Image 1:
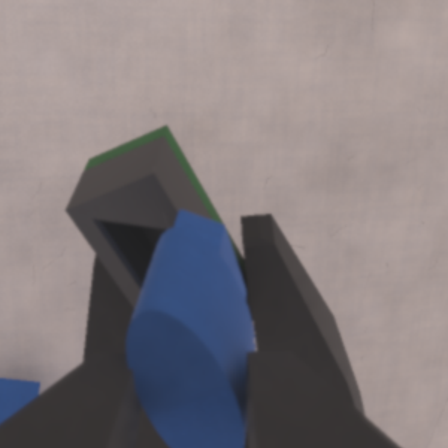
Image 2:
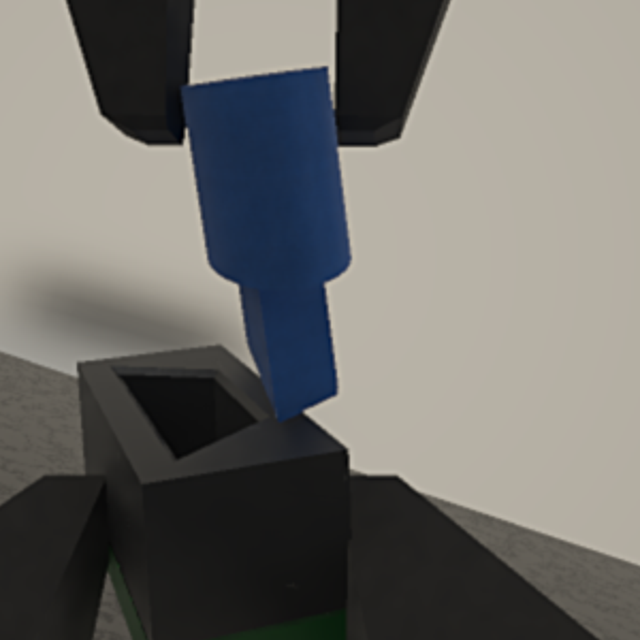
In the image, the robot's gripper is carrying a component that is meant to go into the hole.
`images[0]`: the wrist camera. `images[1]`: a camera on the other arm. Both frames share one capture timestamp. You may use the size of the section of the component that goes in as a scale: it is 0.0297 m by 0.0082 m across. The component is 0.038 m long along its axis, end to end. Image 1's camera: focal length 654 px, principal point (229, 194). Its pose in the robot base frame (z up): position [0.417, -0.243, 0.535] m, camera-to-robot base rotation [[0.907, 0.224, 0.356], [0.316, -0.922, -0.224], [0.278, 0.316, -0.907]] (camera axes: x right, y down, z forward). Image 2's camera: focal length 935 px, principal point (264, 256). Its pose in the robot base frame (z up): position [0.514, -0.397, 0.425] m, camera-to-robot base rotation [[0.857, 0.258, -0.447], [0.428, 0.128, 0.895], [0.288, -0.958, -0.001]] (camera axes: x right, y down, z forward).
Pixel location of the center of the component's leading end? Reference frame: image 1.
(218, 260)
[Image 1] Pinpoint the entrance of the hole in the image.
(163, 275)
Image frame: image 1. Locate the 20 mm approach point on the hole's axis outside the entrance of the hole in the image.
(151, 338)
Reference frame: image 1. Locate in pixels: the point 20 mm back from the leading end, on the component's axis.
(204, 326)
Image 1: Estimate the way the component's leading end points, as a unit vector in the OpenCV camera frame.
[0.12, -0.55, 0.83]
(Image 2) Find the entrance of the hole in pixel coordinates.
(190, 398)
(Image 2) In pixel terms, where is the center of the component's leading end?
(293, 378)
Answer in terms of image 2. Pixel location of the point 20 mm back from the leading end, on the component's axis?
(271, 223)
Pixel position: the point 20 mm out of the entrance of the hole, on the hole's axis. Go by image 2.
(181, 236)
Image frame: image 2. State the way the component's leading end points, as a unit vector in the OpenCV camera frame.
[0.14, 0.97, 0.20]
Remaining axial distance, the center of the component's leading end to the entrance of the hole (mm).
1 mm
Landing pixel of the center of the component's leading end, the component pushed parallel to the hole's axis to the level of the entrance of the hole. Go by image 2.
(293, 385)
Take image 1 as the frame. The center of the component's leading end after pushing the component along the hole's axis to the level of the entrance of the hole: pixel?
(218, 257)
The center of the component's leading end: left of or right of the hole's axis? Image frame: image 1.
Right
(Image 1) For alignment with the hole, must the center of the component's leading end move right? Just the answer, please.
No
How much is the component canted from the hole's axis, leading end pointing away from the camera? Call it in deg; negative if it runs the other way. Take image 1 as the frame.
-4
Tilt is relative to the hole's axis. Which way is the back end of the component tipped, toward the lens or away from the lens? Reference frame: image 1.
Away from the lens
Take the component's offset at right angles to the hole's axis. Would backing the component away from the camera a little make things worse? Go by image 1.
No
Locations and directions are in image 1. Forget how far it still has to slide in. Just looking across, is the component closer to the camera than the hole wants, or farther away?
closer
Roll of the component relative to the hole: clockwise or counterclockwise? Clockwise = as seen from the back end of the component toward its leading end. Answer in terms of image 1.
Clockwise
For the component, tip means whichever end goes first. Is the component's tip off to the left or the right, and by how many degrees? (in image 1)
The right, 5°
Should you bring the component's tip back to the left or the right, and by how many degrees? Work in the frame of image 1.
The left, 5°
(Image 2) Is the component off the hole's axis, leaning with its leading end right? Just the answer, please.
Yes
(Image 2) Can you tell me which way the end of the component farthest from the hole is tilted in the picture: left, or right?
Left
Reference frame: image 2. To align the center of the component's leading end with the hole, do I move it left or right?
Left
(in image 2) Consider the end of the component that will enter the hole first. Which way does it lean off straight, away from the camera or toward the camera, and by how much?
Away from the camera, 2°
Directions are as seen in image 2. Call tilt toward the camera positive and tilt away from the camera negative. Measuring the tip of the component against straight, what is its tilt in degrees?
-2°
